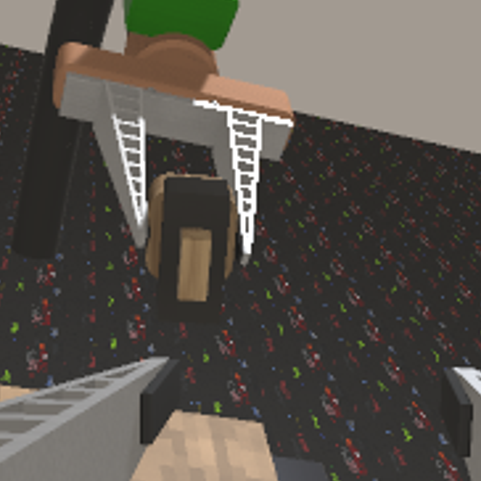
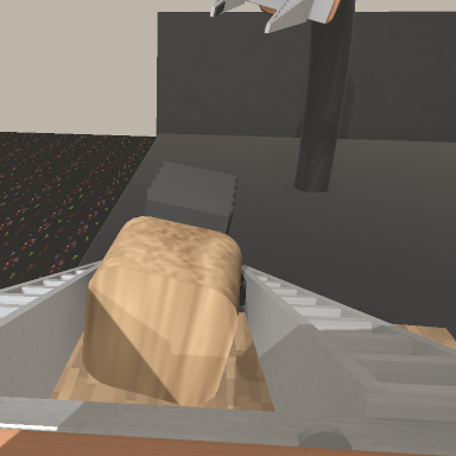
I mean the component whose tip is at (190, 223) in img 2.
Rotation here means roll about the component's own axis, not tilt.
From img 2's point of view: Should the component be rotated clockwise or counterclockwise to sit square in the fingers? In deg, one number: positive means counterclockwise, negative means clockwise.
9
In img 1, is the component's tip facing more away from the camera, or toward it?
Toward
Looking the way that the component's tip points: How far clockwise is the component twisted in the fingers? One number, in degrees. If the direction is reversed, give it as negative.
9
